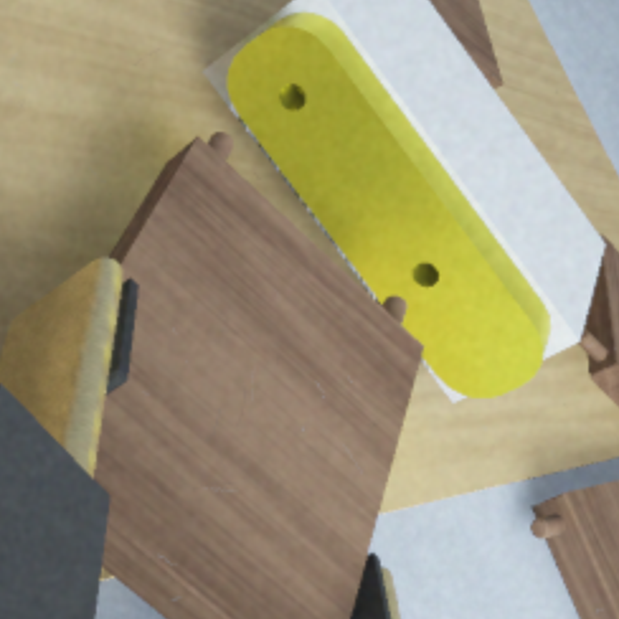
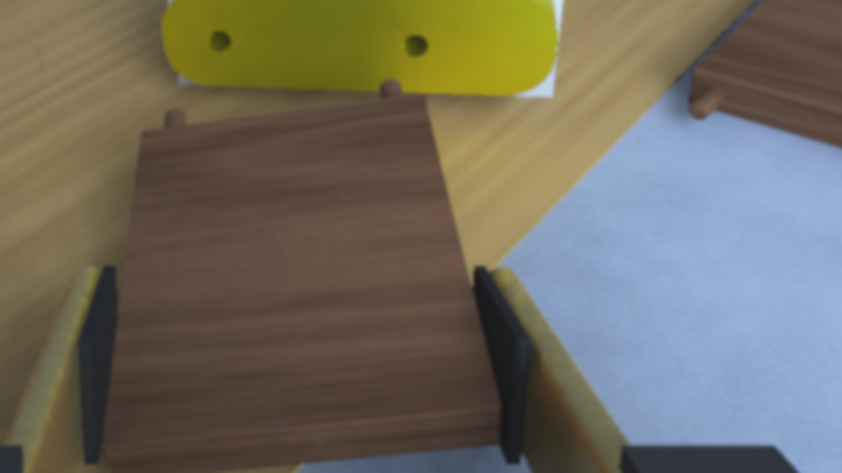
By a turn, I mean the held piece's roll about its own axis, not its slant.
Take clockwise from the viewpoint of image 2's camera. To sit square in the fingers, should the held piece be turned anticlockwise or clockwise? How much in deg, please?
clockwise, 9°
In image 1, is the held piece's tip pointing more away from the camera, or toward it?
away
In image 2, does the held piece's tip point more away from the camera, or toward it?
away
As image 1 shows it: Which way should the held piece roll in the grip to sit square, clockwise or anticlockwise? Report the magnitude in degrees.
clockwise, 9°
